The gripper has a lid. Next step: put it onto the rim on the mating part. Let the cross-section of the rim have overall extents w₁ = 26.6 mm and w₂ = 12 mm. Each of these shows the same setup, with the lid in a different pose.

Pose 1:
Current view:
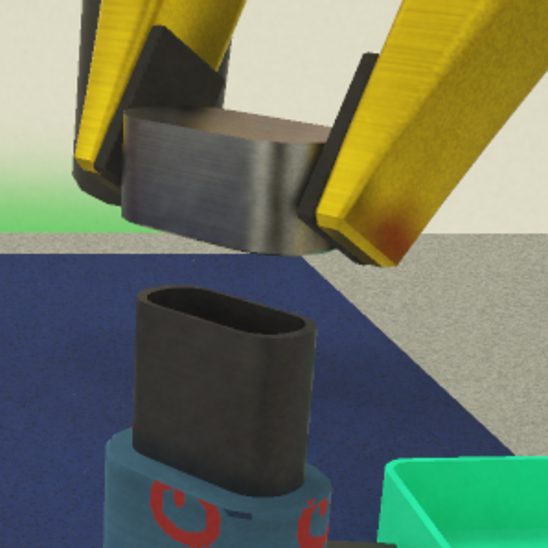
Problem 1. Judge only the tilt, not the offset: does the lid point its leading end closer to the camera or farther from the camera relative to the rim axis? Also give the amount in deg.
0°
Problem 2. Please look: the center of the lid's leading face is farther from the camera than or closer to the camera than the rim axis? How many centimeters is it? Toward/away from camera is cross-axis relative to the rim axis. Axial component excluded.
0.00 cm
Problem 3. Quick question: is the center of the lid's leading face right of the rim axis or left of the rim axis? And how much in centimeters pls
0.00 cm
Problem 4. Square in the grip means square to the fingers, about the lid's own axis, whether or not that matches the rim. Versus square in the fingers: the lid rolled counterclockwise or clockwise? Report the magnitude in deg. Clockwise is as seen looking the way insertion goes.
0°
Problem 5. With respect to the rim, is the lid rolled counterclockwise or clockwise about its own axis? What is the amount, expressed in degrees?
0°
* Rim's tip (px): (224, 309)
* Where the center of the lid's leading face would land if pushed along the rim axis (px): (224, 309)

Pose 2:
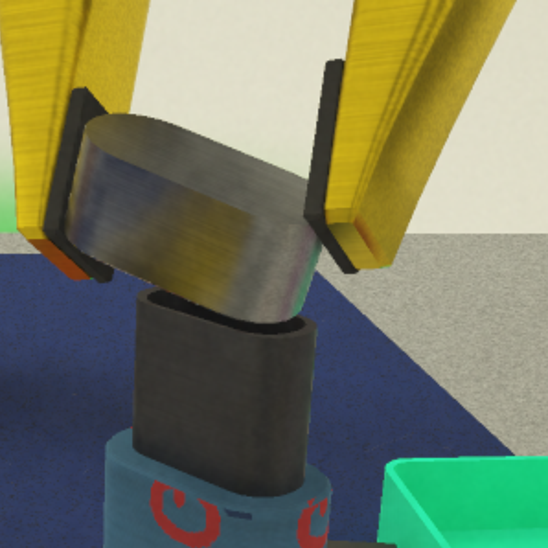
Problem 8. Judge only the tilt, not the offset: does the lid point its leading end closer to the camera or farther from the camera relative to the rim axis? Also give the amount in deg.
Farther, 11°
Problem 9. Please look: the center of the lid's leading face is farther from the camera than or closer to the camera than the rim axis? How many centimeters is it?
Closer, 0.57 cm
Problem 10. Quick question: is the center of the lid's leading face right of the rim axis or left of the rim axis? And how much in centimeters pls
Left, 0.55 cm
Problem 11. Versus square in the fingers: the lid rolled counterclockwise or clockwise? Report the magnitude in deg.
Counterclockwise, 1°
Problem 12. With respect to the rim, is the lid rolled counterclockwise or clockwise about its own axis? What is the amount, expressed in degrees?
Counterclockwise, 21°
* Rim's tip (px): (224, 309)
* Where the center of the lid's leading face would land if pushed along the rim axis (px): (180, 320)
